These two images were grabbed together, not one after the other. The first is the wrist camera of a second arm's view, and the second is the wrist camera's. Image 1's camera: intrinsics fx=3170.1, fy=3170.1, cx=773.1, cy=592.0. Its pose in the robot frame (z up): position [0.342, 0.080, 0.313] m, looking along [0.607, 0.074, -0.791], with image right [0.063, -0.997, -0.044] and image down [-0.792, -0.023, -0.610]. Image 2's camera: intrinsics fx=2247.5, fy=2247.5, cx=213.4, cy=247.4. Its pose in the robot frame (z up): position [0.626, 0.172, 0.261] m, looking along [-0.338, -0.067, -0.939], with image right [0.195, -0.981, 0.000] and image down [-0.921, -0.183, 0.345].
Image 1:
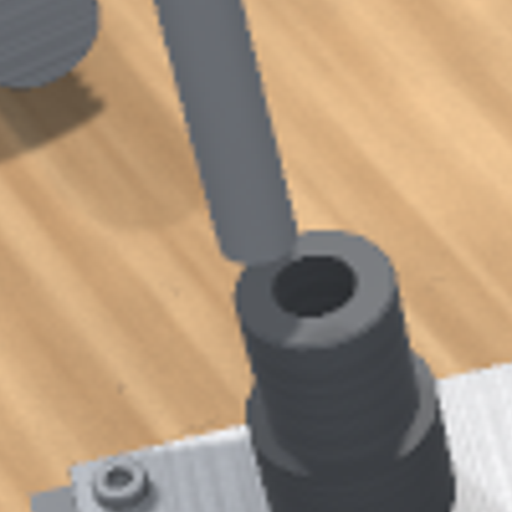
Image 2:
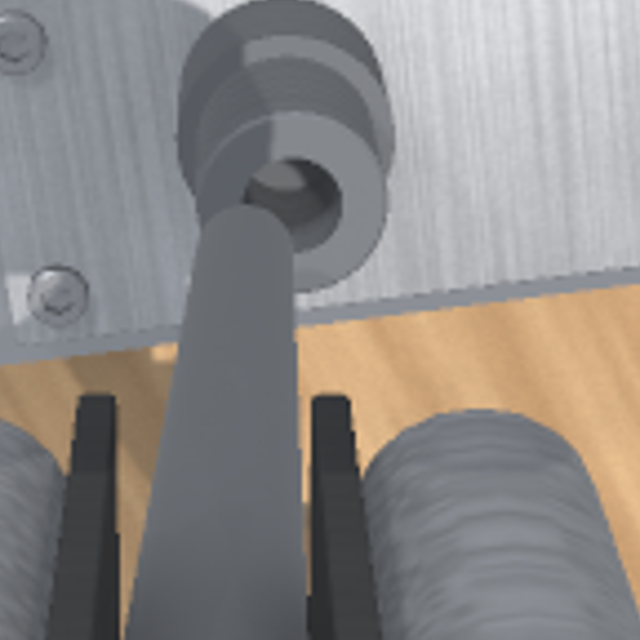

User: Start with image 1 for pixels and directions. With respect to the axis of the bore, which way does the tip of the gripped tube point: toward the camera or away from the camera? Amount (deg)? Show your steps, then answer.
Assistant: If it were straight, the gripped tube would be seen about 45° from end-on
It's seen about 55° from end-on
Its tail end leans 55 - 45 = 10° away from the camera, so its tip points toward the camera
Answer: toward, 10°
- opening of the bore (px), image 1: [314, 286]
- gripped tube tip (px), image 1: [258, 240]
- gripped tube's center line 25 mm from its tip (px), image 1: [205, 31]
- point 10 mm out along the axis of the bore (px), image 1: [298, 218]
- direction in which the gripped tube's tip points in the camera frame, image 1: [0.09, 0.73, 0.68]
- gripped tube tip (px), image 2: [244, 252]
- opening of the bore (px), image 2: [292, 205]
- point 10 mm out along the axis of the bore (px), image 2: [296, 245]
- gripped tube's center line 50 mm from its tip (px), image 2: [233, 400]
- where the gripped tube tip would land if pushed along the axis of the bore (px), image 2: [243, 218]
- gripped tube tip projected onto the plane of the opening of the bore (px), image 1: [273, 299]
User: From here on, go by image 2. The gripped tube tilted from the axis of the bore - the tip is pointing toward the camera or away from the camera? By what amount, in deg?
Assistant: away, 10°
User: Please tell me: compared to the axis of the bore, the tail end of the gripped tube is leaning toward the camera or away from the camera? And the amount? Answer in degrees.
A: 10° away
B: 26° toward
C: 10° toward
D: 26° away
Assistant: C
